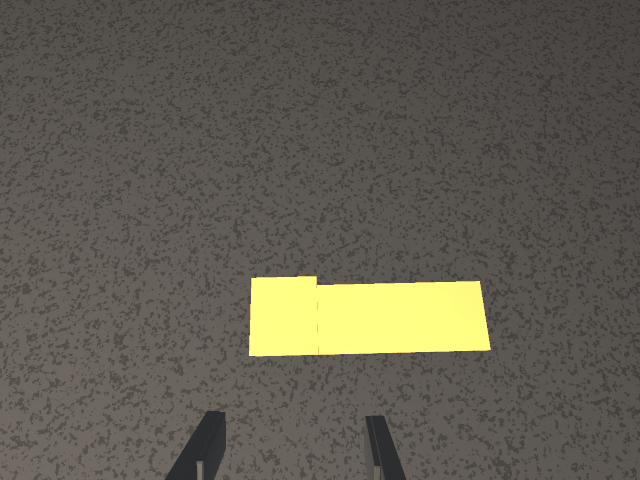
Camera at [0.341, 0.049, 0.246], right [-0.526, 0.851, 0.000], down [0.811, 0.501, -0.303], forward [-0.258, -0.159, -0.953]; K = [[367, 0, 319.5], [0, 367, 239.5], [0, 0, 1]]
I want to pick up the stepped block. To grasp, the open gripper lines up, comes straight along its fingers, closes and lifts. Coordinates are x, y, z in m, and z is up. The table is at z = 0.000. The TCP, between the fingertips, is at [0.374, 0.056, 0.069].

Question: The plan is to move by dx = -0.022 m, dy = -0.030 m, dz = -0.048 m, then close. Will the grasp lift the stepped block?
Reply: Yes.

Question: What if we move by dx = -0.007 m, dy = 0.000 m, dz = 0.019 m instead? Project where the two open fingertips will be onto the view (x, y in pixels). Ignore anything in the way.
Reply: [224, 422] and [379, 426]

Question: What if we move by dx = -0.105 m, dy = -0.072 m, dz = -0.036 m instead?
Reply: [245, 196] and [339, 198]

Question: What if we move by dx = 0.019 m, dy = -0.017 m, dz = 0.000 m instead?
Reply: [168, 449] and [307, 453]

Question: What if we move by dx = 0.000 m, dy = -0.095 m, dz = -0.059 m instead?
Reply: [126, 323] and [221, 326]

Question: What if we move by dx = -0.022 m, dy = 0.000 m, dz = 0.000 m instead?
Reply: [255, 383] and [388, 387]

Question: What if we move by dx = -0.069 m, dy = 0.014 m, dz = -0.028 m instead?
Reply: [333, 316] and [442, 318]

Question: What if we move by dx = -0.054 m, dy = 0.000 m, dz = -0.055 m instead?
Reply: [299, 330] and [397, 332]
